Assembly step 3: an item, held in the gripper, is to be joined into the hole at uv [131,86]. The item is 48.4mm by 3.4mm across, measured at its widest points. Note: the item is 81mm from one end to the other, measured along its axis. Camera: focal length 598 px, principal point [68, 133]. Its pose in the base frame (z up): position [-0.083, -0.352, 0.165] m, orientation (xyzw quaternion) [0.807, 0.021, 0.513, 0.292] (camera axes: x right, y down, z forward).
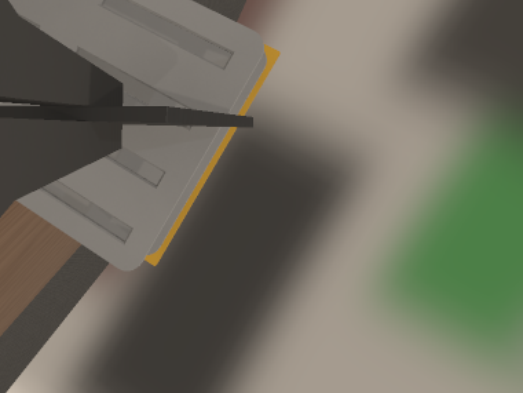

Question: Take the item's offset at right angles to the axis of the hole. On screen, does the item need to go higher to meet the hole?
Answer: Yes
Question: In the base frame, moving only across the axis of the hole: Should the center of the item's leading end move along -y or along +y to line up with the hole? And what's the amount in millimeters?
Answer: +y, 1.7 mm
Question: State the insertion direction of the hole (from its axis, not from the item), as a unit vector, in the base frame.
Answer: [0.95, -0.32, 0.00]
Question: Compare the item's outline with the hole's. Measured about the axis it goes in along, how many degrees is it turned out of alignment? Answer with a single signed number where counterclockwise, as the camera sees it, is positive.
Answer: +28 degrees
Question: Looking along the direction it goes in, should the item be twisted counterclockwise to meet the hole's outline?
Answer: No.
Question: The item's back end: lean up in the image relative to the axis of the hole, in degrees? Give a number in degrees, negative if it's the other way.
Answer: -1
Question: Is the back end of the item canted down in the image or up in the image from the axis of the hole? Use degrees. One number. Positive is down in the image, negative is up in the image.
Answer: 1
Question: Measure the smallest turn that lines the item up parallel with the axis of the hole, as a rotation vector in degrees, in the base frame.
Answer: [3, 7, -5]
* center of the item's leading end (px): [181, 120]
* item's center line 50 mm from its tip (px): [121, 116]
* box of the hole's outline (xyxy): [70, 47, 197, 127]
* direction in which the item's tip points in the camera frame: [0.49, 0.00, 0.87]
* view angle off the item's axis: 19°
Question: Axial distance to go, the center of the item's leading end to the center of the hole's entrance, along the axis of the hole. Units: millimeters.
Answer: Hard to tell when looking along the axis: about 0 to 17 mm. A look from the side would settle it.
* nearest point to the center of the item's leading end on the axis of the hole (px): [128, 85]
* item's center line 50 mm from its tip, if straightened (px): [150, 114]
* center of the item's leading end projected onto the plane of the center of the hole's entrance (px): [183, 121]
